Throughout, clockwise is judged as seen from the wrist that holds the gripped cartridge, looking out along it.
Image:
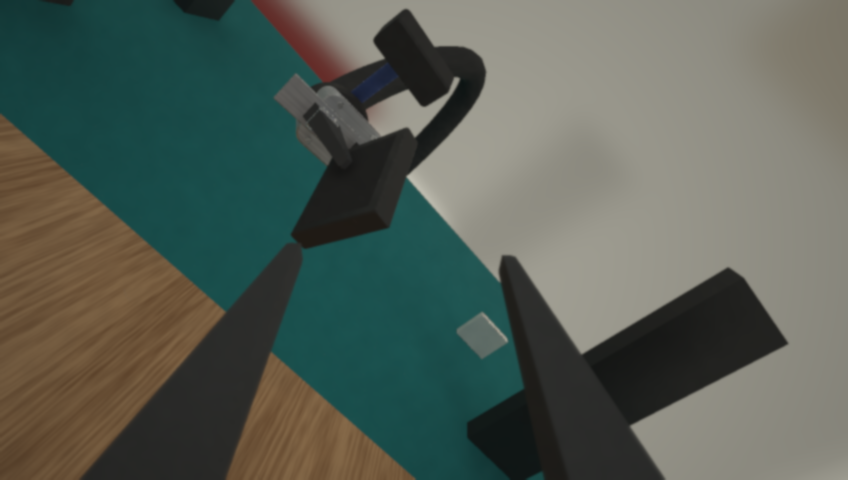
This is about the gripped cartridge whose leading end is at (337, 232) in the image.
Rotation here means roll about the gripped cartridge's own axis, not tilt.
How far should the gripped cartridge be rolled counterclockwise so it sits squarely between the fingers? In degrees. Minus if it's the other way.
-13.1
